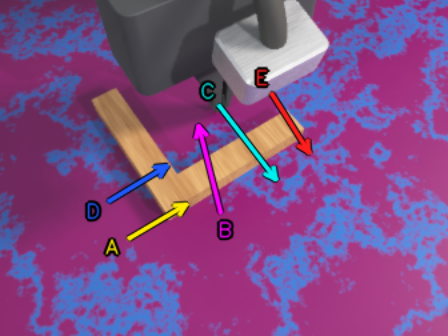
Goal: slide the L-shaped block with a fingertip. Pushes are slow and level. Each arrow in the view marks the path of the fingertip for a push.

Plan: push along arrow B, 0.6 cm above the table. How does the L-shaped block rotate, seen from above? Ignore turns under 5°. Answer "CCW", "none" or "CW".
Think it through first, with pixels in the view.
The push goes from (220, 212) to (198, 125).
In the view, it goes mostly up.
The center of mass is at (187, 152).
The push's line passes right of the center of mass.
Pushing up, right of the center of mass, turns it counterclockwise.
Answer: CCW
